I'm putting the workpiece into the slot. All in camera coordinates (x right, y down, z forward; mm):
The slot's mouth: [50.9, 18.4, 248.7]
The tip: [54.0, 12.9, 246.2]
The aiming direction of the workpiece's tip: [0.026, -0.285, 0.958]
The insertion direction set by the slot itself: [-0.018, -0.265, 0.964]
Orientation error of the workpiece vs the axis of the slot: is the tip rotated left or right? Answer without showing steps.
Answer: Right

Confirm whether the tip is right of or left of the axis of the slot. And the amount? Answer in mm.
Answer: Right, 3 mm

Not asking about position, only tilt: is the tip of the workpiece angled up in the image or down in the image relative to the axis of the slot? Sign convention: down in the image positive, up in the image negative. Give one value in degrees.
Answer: -1

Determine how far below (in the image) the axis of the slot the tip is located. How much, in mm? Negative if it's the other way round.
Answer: -6
